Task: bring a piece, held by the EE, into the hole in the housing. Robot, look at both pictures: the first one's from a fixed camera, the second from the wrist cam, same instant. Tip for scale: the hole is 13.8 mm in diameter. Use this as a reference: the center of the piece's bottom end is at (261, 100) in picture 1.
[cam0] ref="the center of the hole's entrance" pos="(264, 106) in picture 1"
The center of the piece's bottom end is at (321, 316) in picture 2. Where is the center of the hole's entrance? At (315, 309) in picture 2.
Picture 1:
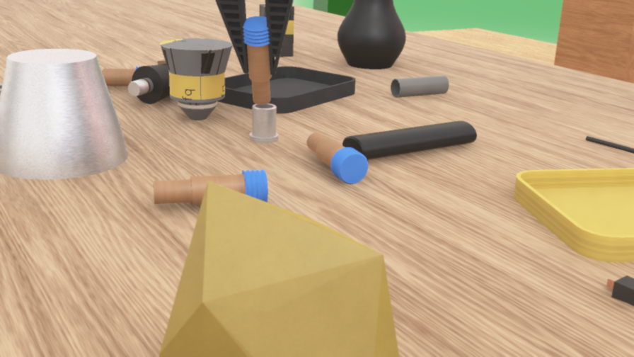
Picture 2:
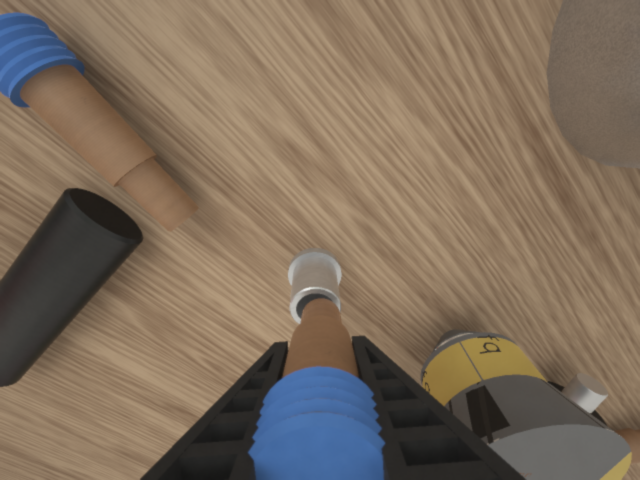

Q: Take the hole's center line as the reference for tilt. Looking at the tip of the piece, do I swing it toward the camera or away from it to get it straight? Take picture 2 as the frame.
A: Toward

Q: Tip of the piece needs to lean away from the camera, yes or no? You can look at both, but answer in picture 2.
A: No

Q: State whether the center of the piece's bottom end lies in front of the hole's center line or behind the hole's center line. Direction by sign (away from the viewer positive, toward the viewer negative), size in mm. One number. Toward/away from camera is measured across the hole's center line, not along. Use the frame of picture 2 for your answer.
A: -0.1

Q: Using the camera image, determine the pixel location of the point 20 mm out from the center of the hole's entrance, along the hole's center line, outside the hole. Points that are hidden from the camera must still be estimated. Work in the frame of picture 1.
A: (264, 79)

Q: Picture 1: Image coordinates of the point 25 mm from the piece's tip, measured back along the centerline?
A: (260, 71)

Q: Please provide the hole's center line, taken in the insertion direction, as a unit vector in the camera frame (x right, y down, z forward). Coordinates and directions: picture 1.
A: [-0.04, 0.94, 0.33]

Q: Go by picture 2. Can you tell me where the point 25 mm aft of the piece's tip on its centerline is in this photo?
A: (320, 351)

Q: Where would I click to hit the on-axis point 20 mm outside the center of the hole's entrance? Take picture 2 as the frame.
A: (316, 352)

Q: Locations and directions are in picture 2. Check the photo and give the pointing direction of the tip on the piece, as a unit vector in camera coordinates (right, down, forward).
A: [0.00, -0.13, 0.99]

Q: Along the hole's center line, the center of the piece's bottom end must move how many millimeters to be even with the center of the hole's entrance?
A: 4.2 mm

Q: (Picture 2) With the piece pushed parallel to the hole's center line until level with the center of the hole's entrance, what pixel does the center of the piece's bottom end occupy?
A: (320, 308)

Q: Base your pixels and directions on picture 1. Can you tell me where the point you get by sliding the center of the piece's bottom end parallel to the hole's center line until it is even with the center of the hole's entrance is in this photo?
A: (261, 105)
